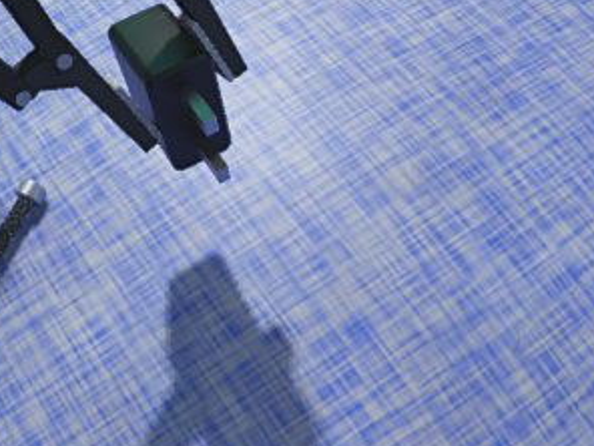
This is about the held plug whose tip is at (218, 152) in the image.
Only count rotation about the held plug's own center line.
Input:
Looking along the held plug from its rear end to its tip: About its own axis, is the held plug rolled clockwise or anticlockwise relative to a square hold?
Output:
Anticlockwise
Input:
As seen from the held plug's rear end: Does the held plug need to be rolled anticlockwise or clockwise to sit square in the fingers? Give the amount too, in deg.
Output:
14 degrees clockwise
